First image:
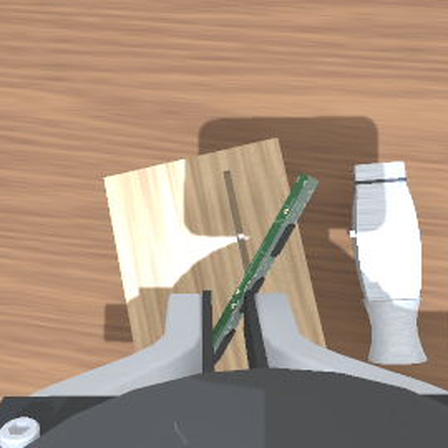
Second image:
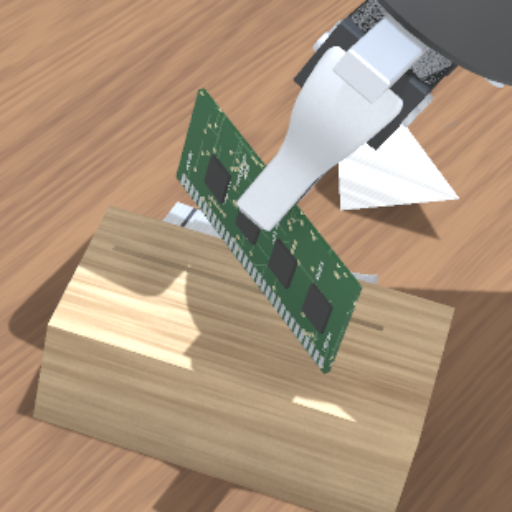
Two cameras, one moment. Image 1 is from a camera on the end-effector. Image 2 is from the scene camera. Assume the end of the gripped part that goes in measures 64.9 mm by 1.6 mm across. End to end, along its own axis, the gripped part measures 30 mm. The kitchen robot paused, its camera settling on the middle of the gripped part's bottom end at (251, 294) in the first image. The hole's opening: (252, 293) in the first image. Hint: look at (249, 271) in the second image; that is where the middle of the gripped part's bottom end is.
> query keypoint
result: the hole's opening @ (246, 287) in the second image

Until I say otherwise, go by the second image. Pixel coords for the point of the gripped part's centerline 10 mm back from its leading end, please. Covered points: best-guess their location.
(258, 242)
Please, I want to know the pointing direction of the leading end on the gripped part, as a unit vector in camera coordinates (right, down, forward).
[-0.07, 0.67, 0.74]
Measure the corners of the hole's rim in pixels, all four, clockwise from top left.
(118, 245), (380, 325), (378, 330), (115, 250)
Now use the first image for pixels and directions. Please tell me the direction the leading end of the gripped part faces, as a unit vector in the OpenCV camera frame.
[0.27, 0.03, 0.96]
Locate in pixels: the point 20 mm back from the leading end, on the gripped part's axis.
(234, 309)
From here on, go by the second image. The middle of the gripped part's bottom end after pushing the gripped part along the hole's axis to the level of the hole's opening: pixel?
(245, 287)
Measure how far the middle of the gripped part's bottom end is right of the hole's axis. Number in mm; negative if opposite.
0
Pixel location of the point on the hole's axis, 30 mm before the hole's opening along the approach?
(270, 187)
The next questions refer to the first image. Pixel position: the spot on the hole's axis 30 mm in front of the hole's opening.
(244, 304)
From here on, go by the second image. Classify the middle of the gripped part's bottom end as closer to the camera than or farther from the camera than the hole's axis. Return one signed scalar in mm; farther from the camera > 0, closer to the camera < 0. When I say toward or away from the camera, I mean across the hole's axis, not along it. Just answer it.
0
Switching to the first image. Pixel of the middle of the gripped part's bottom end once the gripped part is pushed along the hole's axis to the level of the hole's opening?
(252, 293)
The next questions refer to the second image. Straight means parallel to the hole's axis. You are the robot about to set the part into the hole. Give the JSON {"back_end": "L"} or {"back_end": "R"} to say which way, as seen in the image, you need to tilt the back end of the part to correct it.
{"back_end": "L"}
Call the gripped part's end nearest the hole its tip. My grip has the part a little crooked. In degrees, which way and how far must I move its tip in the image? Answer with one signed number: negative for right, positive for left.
-3°
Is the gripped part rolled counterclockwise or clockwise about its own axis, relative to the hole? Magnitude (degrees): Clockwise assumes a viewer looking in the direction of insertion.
42 degrees clockwise
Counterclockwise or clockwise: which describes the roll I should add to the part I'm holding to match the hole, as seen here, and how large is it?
Counterclockwise, 42°.
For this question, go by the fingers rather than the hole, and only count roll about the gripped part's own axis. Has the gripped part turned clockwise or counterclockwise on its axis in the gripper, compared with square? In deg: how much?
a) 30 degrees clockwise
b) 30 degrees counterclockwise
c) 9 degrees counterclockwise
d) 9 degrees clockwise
a
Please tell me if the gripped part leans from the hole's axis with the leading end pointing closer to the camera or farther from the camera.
Farther
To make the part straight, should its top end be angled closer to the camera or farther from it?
It should be angled farther from the camera.
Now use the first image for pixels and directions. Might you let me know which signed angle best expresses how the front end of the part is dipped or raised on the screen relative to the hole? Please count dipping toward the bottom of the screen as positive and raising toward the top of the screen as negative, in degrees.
-5°
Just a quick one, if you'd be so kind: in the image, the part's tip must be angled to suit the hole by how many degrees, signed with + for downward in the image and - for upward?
+5°
